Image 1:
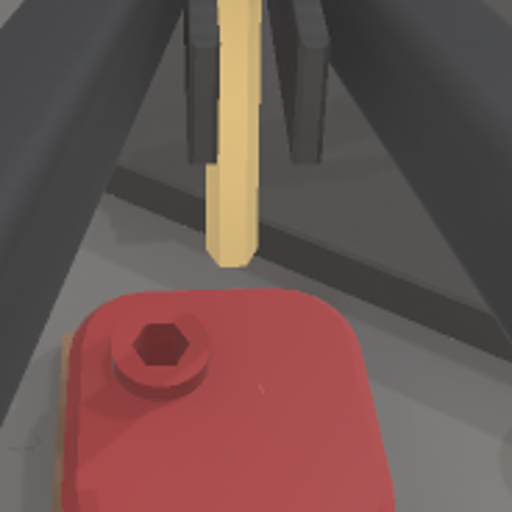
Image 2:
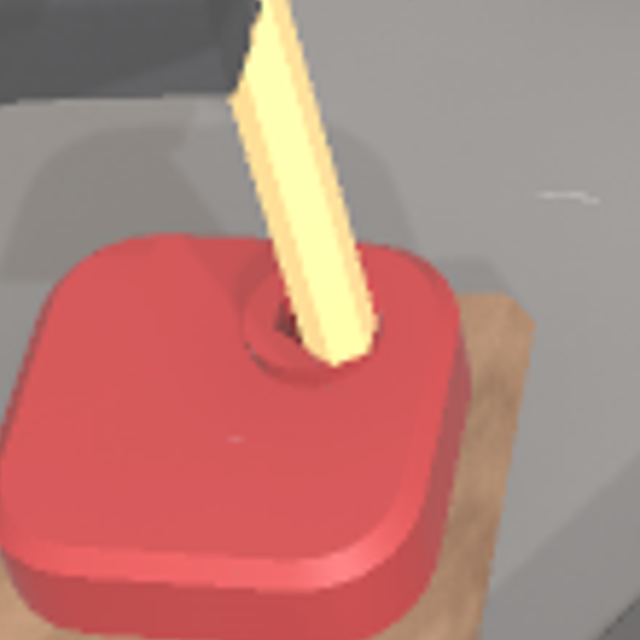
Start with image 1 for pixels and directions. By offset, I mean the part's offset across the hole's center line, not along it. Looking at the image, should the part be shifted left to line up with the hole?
Yes
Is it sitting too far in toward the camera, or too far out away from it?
Too far out away from it
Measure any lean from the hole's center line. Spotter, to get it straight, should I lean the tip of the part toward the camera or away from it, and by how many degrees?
Toward the camera, 2°
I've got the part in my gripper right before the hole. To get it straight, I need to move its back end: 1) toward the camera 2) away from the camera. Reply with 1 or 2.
2
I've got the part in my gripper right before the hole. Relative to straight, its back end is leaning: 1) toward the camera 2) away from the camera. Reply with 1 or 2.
1
